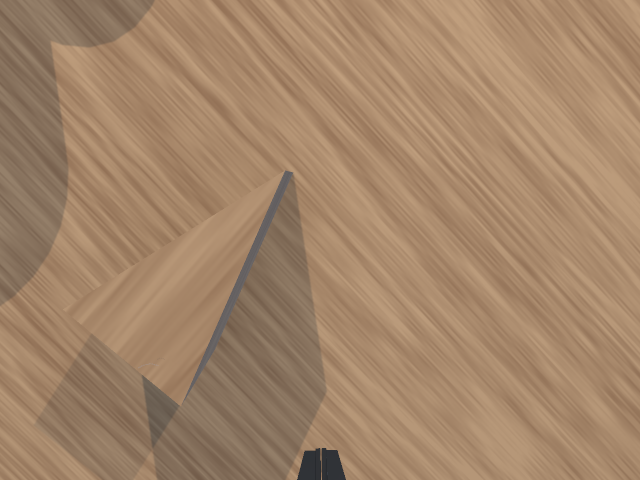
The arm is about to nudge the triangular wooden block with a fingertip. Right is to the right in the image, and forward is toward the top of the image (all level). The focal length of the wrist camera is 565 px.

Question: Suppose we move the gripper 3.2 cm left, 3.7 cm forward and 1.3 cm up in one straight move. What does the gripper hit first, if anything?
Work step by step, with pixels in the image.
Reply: Path of the gripper's tip: [321, 472] to [174, 341]
Height above the table: 2.0 cm to 3.3 cm
After 3.4 cm, a finger hits the triangular wooden block at [193, 376].
Answer: The triangular wooden block

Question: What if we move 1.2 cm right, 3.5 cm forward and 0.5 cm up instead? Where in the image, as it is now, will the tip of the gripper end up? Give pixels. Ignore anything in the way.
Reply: [373, 337]

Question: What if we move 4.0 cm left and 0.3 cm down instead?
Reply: [160, 466]

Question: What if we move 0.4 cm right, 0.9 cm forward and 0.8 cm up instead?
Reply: [340, 452]
